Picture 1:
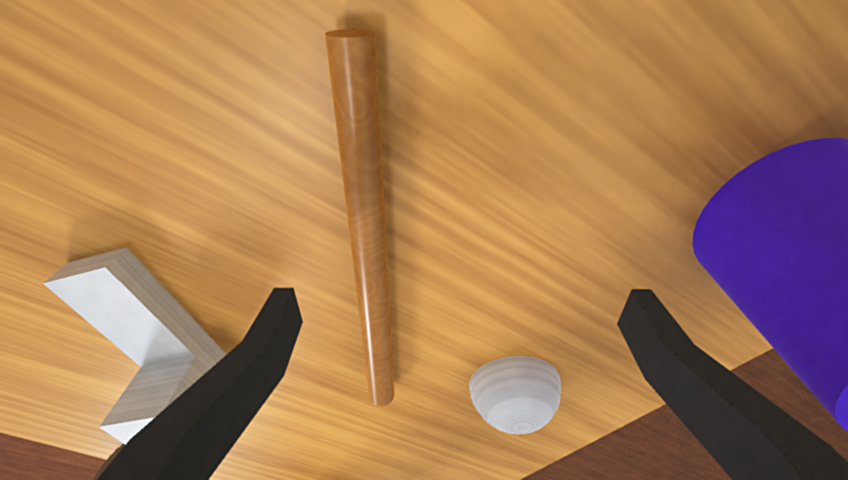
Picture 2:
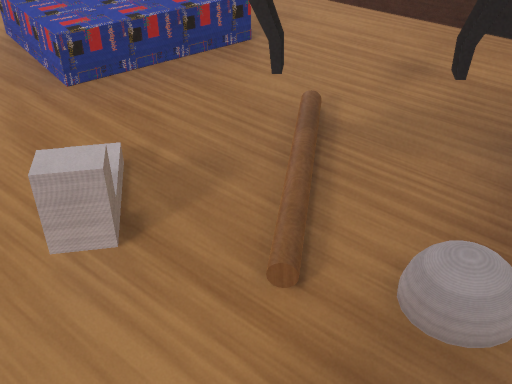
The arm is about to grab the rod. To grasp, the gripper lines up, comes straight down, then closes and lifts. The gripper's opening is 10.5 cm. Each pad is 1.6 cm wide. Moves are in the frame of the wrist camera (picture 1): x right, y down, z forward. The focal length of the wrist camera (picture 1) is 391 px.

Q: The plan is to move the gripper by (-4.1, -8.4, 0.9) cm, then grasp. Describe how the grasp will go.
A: It's held firmly, and lifts cleanly.

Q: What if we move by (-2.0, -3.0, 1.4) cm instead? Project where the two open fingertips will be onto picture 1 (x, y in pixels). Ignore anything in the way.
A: (256, 215) and (549, 216)
